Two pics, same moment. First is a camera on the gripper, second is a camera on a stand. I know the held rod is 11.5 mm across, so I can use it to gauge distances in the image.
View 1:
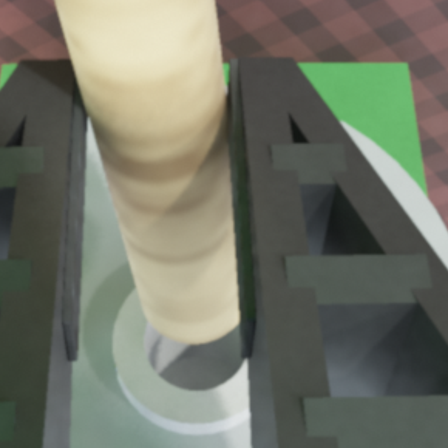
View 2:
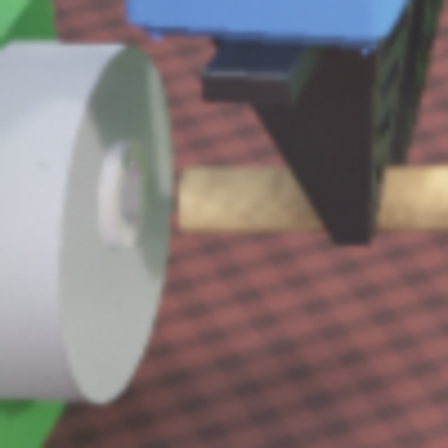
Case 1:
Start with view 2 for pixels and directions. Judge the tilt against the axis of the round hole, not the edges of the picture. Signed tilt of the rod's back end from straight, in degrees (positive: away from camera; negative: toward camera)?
+3.6°

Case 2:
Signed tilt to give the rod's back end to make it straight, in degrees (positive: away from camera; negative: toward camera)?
-3.6°

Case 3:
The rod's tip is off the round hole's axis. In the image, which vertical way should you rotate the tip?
Up

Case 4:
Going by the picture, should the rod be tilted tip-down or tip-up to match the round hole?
tip-up

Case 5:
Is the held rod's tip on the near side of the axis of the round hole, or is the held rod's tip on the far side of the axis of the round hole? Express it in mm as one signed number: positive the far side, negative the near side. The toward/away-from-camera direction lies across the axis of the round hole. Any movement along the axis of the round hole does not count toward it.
0.4
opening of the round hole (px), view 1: [196, 339]
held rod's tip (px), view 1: [194, 291]
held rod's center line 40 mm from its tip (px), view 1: [146, 53]
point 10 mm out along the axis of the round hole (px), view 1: [194, 297]
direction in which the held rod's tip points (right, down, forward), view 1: [0.11, 0.67, 0.74]
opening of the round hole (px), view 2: [131, 194]
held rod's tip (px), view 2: [185, 199]
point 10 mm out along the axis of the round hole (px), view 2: [185, 196]
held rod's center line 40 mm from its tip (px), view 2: [406, 199]
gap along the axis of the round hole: 10.0 mm
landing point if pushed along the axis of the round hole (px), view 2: [131, 197]
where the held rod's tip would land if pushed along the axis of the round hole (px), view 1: [196, 333]
